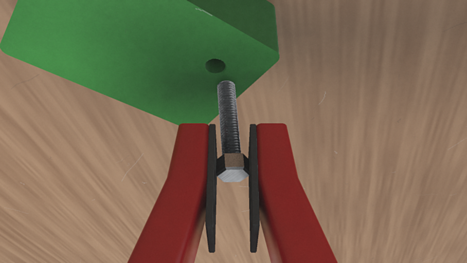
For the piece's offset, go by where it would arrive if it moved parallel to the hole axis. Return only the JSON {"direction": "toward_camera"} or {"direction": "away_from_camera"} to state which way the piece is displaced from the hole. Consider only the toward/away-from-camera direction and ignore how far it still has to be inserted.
{"direction": "away_from_camera"}
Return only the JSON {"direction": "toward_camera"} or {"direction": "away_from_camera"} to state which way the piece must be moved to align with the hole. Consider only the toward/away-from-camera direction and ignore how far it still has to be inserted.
{"direction": "toward_camera"}
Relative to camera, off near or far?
Far
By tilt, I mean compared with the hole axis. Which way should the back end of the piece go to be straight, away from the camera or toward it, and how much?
Toward the camera, 5 degrees.
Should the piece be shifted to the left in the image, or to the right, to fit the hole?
It should be shifted to the left.
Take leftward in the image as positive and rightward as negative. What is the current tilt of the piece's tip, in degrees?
4°
